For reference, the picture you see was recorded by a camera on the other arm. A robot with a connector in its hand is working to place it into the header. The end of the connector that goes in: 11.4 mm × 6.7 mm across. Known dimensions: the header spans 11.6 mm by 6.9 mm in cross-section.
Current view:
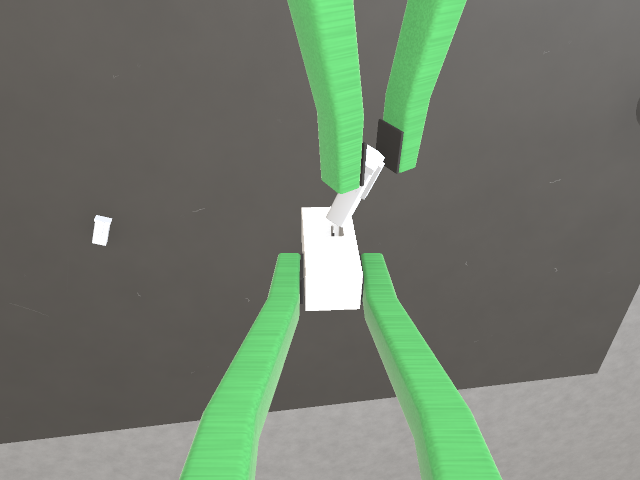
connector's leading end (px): x=339, y=215
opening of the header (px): x=332, y=226
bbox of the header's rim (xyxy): [322, 216, 344, 236]
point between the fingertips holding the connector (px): x=369, y=172
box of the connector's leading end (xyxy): [324, 203, 353, 228]
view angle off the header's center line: 53 deg
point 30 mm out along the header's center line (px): x=335, y=151
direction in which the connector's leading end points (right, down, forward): [-0.36, 0.70, 0.61]
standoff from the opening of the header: 6.0 mm
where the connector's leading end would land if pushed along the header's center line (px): x=338, y=229
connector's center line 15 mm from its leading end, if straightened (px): x=341, y=178
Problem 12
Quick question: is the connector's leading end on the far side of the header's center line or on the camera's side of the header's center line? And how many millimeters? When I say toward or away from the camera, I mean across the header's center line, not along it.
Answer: 1.8 mm to the camera's side
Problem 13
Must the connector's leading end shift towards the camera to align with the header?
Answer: no
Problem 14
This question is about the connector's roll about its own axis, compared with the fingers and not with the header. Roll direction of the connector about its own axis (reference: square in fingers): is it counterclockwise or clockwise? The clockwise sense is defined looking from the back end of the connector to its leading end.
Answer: counterclockwise
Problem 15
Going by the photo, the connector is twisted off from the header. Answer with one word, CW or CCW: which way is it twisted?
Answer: CW
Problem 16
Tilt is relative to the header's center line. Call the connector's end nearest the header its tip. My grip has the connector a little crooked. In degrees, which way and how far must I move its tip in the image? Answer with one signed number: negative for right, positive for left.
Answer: -21°
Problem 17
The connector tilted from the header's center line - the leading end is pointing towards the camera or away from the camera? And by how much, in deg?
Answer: 1 deg away
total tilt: 21 deg
